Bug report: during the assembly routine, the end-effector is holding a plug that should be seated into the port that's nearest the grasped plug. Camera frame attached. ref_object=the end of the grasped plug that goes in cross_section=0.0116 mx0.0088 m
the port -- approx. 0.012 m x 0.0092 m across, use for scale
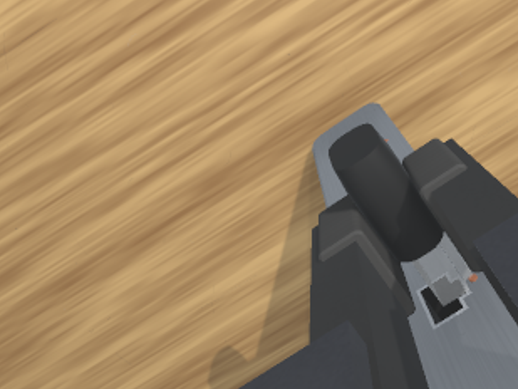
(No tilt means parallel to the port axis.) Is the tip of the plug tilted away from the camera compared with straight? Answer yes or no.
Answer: yes

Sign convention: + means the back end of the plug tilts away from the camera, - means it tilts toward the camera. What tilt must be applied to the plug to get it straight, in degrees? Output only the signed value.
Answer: +2

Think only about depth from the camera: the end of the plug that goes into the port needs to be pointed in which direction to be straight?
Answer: Toward the camera

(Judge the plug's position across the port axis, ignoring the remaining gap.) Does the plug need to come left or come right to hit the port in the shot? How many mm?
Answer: Left, 3 mm
